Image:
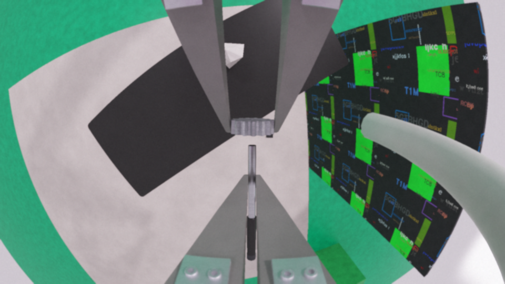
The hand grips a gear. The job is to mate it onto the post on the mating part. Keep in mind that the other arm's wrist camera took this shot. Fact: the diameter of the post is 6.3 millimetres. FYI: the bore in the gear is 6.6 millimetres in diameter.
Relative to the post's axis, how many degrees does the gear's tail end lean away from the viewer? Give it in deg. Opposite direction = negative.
0
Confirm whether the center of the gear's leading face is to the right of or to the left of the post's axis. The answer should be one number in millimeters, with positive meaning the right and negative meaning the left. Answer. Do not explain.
0
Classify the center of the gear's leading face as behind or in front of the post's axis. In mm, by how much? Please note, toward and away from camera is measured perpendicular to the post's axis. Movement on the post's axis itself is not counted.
Hard to tell from this view: somewhere between 0 mm and 15 mm behind. I'd look again from closer, or from another side.
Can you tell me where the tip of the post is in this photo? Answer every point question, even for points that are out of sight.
(252, 145)
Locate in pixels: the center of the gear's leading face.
(252, 132)
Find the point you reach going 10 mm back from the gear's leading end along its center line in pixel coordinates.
(252, 119)
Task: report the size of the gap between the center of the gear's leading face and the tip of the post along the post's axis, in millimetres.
10 mm
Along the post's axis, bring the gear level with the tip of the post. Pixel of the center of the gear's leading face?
(252, 144)
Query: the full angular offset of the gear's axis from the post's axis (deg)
0 deg
